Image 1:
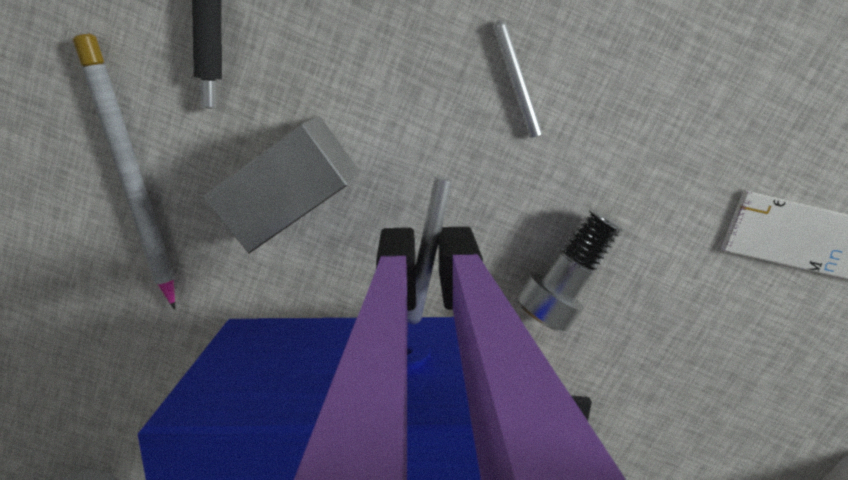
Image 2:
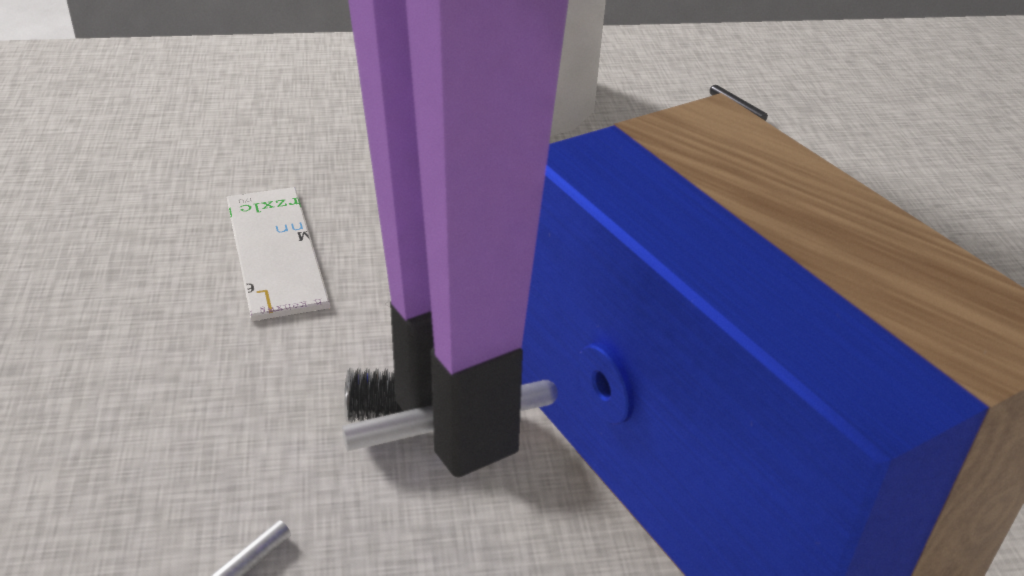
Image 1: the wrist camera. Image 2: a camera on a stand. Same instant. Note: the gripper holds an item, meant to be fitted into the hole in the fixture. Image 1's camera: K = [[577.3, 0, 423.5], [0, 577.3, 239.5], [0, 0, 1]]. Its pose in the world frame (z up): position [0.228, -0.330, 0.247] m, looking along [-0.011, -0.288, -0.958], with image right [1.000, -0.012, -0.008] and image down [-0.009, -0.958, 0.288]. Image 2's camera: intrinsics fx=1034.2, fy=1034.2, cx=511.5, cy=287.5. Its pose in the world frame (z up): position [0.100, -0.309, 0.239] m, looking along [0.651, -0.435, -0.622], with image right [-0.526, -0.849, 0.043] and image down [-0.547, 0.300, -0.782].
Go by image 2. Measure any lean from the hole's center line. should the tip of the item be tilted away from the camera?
yes

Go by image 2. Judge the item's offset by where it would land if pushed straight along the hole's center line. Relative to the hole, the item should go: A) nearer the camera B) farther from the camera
A

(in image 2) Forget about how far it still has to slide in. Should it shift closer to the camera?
Yes
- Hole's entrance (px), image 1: (402, 350)
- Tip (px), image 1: (411, 323)
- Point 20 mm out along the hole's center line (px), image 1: (400, 288)
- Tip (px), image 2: (556, 390)
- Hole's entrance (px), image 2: (601, 385)
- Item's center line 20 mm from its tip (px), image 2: (464, 411)
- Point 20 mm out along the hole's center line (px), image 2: (520, 419)
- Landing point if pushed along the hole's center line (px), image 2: (592, 375)
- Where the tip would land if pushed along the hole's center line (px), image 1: (412, 350)
